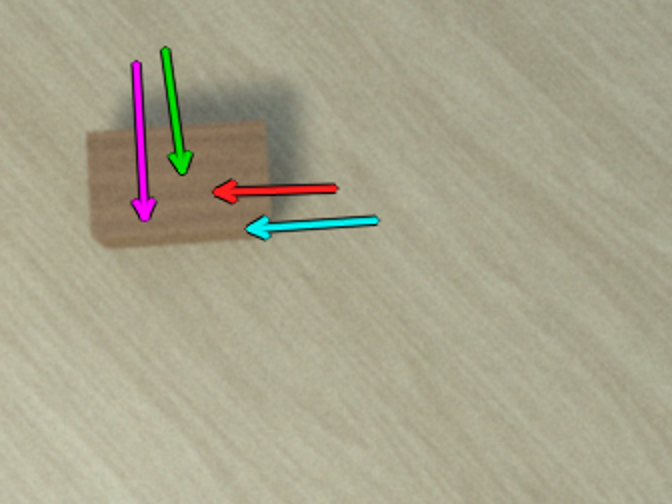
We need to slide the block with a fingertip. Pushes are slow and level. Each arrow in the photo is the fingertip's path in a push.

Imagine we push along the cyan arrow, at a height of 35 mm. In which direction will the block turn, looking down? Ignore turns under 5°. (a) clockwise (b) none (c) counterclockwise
a
